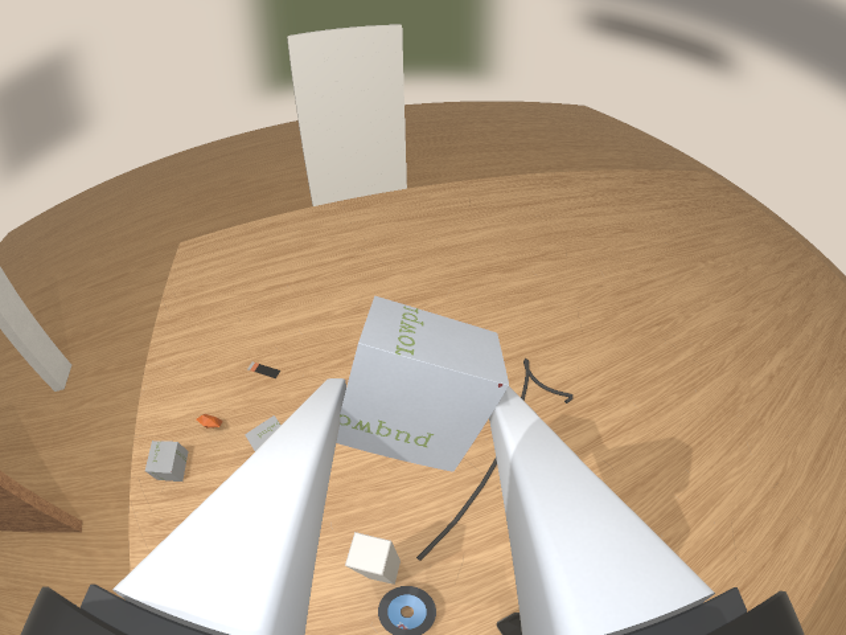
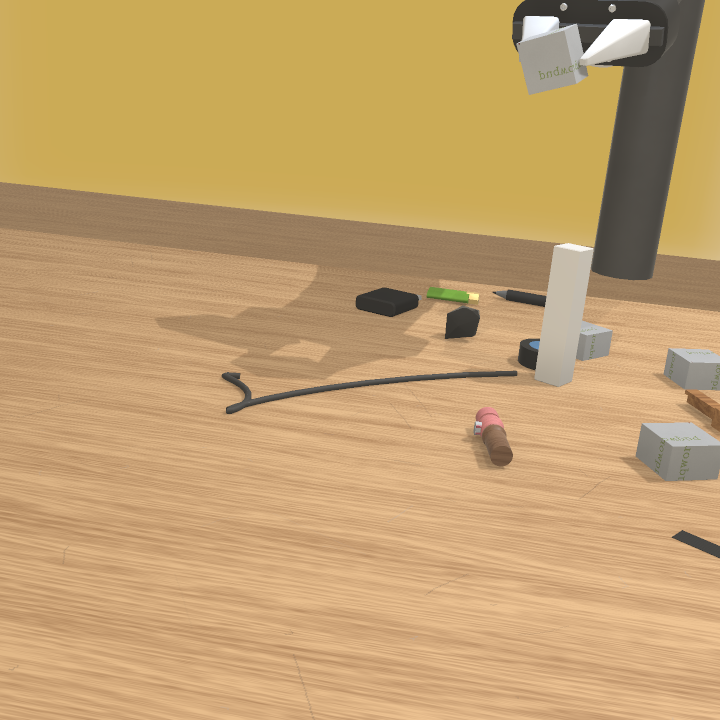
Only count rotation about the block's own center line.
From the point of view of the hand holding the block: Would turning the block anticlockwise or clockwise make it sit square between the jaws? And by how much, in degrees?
17° anticlockwise

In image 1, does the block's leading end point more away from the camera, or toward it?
away

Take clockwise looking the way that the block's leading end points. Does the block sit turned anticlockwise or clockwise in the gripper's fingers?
clockwise

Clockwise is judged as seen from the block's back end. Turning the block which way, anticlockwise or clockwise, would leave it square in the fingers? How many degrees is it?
17° anticlockwise
